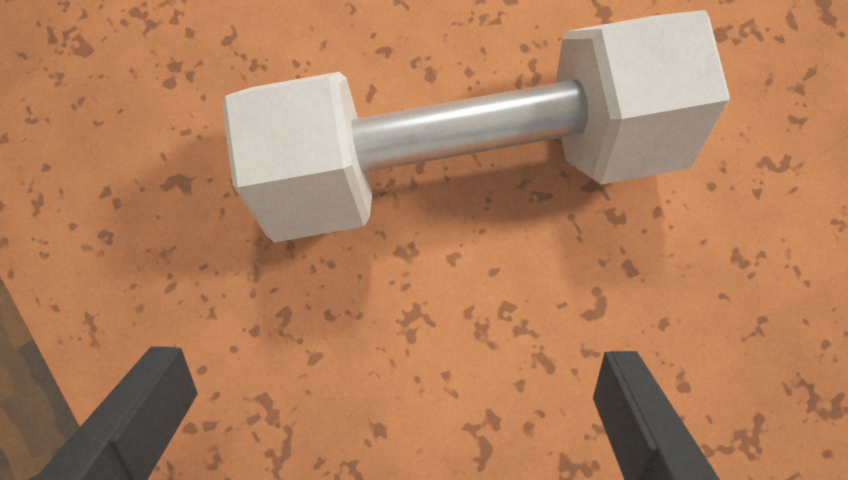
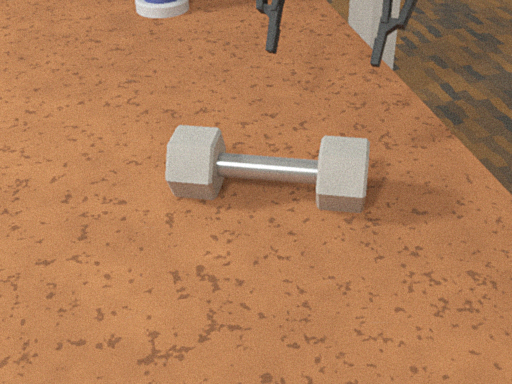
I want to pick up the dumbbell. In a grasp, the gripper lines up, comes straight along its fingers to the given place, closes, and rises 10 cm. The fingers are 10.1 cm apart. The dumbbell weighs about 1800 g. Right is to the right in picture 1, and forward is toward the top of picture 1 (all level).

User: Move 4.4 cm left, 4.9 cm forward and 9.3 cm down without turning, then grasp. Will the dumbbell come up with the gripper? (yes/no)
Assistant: no

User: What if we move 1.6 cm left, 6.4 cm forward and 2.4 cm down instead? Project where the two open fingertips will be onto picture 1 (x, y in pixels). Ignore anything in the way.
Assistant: (191, 150) and (510, 150)

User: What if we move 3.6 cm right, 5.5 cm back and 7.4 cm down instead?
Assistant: (373, 475) and (626, 479)
